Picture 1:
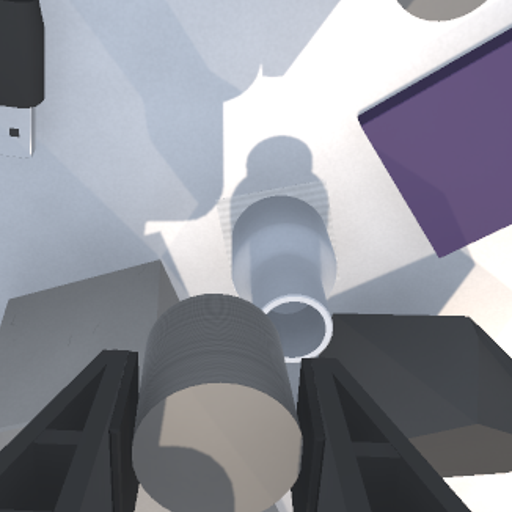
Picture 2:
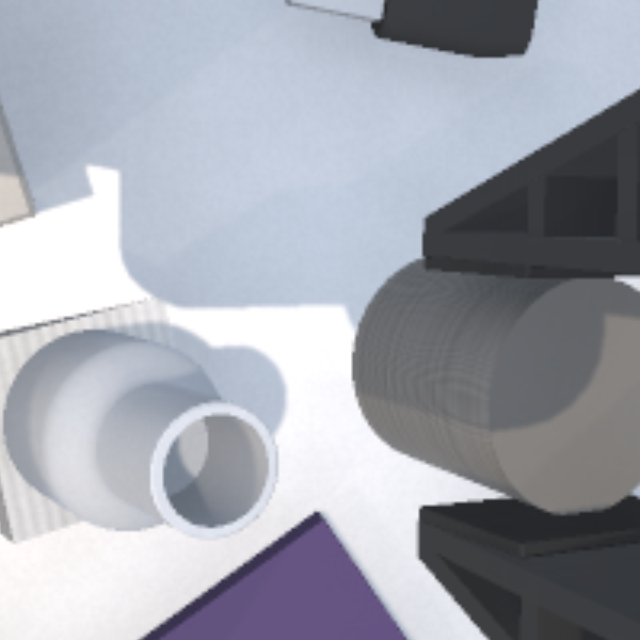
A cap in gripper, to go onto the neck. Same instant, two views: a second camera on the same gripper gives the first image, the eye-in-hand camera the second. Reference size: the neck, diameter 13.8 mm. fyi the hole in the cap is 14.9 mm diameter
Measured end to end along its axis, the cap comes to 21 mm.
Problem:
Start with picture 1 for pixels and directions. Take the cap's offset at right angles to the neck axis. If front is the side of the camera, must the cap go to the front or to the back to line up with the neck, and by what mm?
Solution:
To the back, 12.0 mm.

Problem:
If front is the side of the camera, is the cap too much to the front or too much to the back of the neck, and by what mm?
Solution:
Too much to the front, 12.0 mm.

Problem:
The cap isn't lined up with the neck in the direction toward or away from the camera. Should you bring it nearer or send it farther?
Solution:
Farther

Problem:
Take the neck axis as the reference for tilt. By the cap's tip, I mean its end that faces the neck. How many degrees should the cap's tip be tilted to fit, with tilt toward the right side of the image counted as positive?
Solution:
3°

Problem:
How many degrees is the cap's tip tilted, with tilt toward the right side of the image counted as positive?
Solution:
-3°

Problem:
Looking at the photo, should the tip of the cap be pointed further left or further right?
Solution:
It should be pointed further right.

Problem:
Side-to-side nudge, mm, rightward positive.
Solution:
12.3 mm
